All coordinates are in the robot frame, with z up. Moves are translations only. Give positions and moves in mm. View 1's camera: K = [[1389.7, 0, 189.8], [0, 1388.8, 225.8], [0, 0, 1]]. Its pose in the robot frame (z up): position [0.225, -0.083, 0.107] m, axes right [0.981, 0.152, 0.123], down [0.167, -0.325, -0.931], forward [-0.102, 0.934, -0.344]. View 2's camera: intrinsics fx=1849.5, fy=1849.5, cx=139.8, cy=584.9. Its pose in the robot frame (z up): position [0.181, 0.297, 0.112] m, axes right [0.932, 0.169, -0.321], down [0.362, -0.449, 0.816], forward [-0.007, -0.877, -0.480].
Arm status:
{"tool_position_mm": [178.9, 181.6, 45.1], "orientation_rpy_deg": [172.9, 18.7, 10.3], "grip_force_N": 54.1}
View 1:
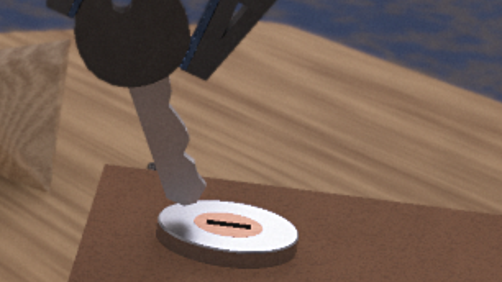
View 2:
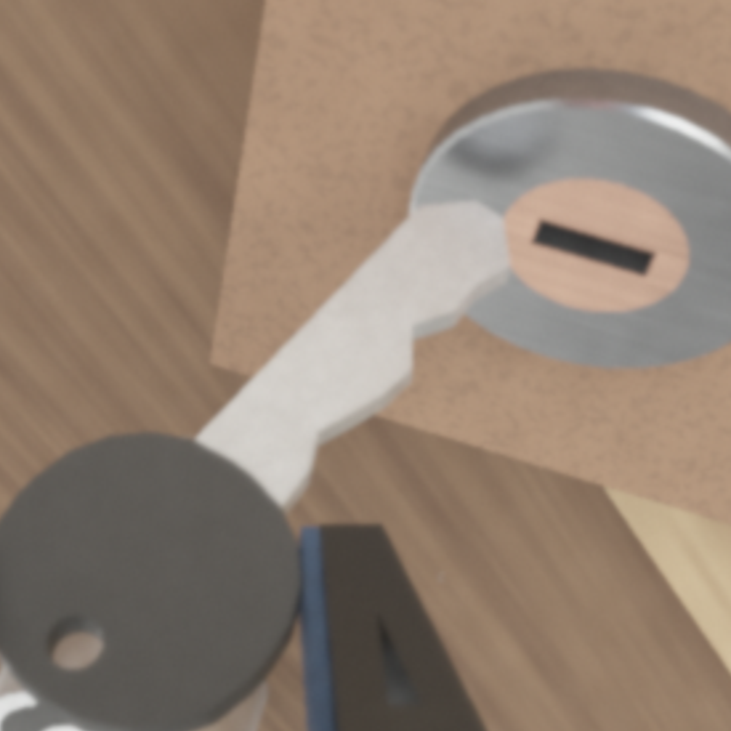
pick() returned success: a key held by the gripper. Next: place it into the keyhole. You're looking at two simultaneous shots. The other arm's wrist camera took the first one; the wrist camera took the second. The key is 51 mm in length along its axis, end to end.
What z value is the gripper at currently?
45.1 mm
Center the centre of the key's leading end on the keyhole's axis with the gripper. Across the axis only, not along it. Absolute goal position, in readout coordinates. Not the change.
[187.7, 179.7, 45.1]
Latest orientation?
[172.9, 18.7, 10.3]
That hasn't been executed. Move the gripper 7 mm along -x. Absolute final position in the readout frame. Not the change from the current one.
[171.9, 181.6, 45.1]
